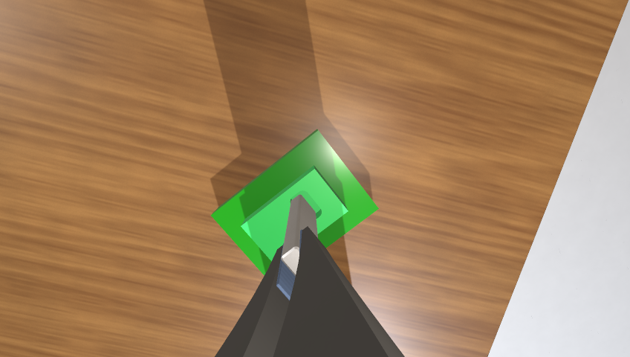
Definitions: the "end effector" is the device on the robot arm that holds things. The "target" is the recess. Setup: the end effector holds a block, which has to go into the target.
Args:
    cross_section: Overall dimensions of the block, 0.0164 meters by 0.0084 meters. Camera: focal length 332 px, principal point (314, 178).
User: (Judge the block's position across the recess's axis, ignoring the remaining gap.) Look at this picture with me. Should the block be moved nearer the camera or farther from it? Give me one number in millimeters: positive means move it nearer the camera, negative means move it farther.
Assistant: -2.6 mm
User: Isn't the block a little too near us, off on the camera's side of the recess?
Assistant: Yes
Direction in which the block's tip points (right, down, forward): [-0.03, -0.19, 0.98]
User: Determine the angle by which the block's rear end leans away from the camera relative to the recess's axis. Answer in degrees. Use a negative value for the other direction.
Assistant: 0
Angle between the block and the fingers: 0 degrees
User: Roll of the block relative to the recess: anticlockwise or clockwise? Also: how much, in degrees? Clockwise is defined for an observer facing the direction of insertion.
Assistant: 0 degrees
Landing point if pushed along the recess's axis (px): (303, 203)
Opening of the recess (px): (306, 206)
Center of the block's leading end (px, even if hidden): (303, 207)
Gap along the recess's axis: 9.8 mm
